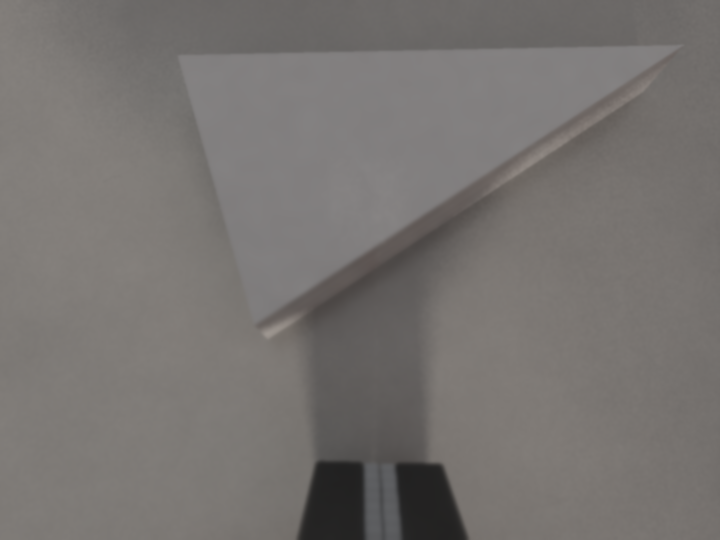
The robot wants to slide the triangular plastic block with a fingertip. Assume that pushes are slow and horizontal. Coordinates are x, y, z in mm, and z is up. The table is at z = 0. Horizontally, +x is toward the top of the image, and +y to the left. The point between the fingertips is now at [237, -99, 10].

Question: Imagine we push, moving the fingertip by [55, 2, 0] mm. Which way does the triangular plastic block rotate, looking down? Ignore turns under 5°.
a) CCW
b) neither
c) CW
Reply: c

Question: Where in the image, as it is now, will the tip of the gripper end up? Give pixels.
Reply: [361, 143]

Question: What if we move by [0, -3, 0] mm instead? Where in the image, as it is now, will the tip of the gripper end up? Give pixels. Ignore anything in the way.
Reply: [402, 512]
